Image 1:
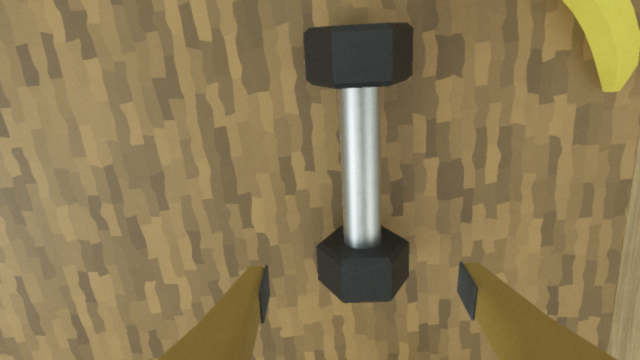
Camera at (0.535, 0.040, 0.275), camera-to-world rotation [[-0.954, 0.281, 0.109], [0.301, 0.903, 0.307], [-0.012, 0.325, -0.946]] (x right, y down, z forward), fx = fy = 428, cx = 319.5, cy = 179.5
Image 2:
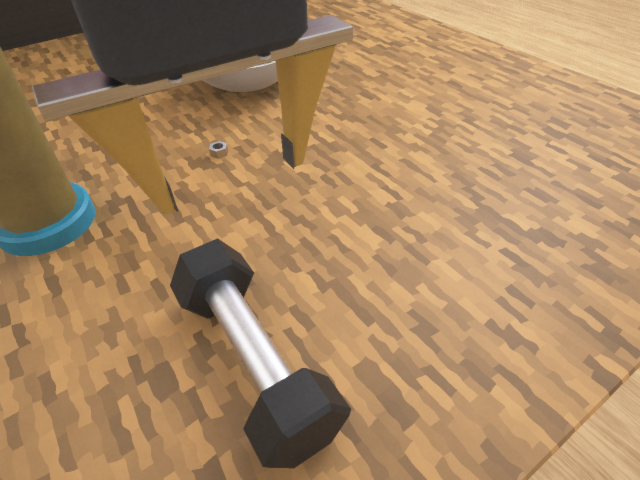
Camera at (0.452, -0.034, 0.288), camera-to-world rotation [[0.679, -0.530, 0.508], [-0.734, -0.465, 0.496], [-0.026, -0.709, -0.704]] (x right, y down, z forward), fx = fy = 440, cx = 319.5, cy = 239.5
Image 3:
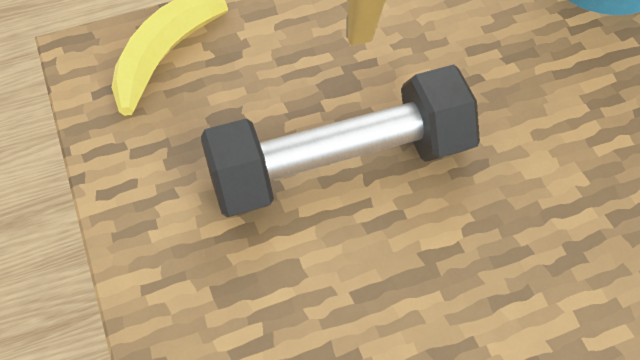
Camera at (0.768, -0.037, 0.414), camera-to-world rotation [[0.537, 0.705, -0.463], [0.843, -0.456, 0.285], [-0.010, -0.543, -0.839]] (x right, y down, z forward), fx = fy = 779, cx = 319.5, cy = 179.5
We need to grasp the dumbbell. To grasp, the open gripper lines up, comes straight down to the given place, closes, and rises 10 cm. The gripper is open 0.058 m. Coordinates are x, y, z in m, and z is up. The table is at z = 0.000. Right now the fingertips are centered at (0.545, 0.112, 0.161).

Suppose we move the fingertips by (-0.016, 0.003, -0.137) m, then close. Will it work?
Yes.

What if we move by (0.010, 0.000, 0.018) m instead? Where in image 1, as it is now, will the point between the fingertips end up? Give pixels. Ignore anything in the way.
(331, 323)

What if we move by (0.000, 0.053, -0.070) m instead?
(380, 291)

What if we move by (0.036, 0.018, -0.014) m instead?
(277, 323)

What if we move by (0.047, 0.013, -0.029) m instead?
(250, 295)
